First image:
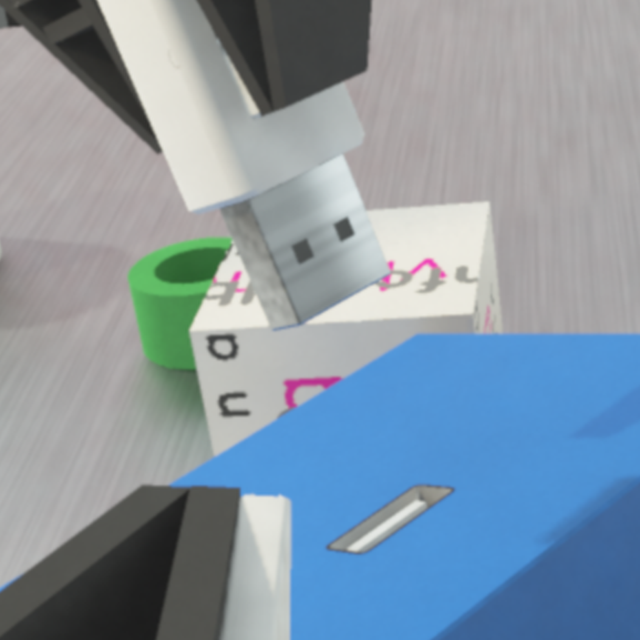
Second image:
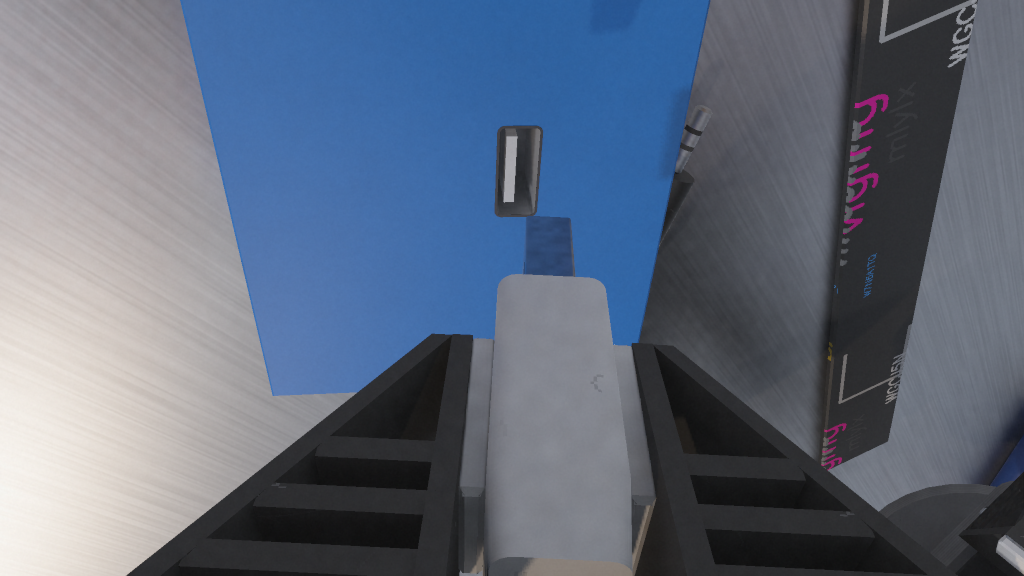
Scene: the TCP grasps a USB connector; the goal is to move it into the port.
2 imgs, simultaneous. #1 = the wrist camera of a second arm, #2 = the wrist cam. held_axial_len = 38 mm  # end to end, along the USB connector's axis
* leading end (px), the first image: [332, 302]
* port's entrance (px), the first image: [391, 518]
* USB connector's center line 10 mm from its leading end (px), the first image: [289, 199]
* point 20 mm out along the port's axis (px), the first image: [326, 321]
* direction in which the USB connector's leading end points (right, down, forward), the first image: [0.38, 0.90, 0.21]
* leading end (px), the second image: [544, 263]
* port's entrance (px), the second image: [517, 173]
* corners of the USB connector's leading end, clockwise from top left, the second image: [526, 214], [571, 216], [560, 308], [519, 306]
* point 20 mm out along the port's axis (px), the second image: [538, 264]
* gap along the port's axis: 21.4 mm
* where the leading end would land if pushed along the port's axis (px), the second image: [521, 165]
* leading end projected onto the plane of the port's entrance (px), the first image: [401, 513]
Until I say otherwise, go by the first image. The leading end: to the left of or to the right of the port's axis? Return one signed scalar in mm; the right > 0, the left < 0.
1.0
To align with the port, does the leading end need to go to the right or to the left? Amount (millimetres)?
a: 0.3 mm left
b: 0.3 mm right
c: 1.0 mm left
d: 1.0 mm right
c
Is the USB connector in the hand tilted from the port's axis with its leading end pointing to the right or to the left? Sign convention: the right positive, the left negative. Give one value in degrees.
4.6
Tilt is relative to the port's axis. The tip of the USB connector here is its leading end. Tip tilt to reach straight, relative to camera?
5.6° away from the camera.
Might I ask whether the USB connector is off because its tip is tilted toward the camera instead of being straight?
Yes
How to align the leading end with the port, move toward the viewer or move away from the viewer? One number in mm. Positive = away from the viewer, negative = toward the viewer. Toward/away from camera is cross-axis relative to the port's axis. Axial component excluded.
-0.4
